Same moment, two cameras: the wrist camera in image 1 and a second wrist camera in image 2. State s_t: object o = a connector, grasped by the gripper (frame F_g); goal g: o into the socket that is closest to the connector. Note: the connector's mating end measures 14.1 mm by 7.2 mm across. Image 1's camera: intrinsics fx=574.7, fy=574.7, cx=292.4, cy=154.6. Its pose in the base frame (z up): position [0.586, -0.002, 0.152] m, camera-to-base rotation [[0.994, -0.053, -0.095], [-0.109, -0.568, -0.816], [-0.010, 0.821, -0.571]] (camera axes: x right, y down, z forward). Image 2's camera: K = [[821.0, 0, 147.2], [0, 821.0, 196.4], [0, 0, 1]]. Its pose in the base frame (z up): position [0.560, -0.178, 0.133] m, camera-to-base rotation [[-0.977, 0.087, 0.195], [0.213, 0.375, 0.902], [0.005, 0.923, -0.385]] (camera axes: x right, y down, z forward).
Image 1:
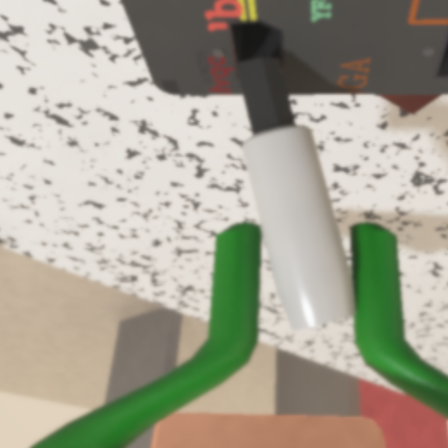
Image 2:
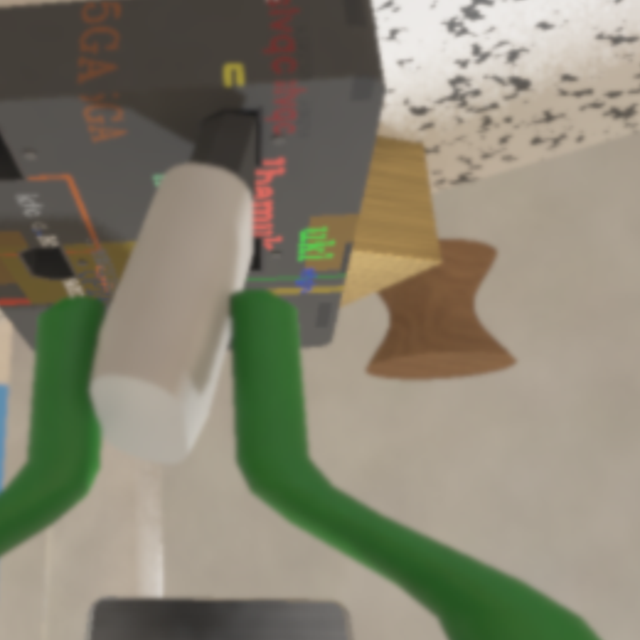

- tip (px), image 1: x=258, y=73
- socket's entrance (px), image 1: x=257, y=51
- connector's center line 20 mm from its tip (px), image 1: x=286, y=182
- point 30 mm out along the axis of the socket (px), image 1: x=249, y=211
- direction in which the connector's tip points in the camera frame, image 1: [-0.25, -0.94, 0.22]
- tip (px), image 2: x=230, y=150
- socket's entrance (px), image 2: x=231, y=141
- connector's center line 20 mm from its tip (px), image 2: x=194, y=259
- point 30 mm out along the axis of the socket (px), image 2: x=241, y=343
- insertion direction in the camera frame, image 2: [0.01, -0.88, 0.48]
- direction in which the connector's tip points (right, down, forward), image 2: [0.29, -0.70, 0.65]
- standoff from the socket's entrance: 3.0 mm
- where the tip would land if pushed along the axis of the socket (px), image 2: x=230, y=133
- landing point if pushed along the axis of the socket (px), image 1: x=259, y=59
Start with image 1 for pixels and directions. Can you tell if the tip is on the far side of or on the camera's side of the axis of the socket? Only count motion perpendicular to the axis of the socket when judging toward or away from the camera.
far side
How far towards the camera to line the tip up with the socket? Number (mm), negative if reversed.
2.2
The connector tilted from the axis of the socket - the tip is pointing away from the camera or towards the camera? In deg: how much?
14.4 deg towards
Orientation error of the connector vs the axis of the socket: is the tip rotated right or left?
left
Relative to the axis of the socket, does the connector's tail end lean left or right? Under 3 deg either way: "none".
right
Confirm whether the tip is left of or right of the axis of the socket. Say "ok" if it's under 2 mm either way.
ok
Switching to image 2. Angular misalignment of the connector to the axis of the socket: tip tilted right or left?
right
